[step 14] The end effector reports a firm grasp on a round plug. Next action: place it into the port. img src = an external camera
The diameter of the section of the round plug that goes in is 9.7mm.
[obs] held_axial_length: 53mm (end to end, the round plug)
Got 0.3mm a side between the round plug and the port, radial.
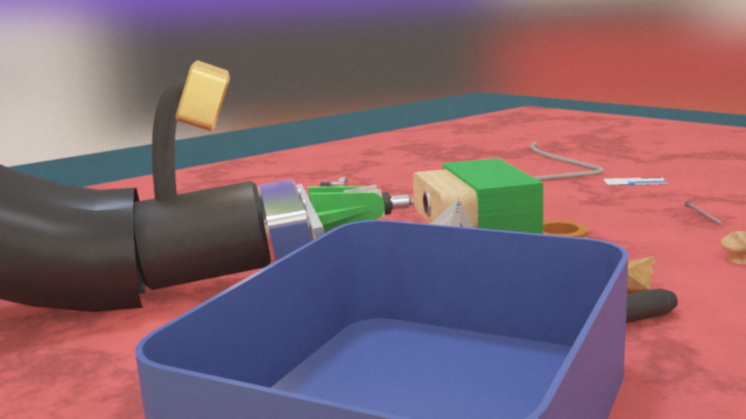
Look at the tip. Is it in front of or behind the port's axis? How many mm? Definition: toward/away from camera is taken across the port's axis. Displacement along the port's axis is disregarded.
Hard to tell from this view: somewhere between 3 mm in front and 10 mm behind. A closer look or another angle would help.
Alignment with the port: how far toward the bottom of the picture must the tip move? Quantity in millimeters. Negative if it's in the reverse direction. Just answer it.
2
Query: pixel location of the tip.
(409, 201)
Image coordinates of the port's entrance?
(425, 203)
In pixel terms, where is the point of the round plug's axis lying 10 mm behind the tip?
(395, 202)
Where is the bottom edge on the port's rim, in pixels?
(426, 210)
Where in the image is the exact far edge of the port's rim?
(423, 203)
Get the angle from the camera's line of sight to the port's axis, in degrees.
76
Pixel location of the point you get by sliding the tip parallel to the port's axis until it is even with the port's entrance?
(425, 199)
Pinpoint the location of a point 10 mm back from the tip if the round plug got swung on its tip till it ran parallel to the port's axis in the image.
(395, 202)
